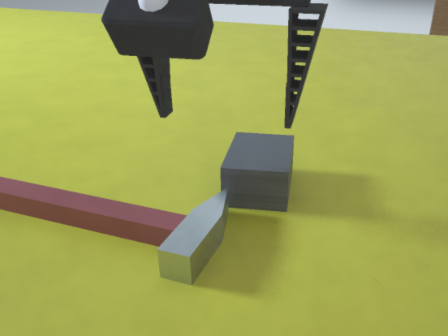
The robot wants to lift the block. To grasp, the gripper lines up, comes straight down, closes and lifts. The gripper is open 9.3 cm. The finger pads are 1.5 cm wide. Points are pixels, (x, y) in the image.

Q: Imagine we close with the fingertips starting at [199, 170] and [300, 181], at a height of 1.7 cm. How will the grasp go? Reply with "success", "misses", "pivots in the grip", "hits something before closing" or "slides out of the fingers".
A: success
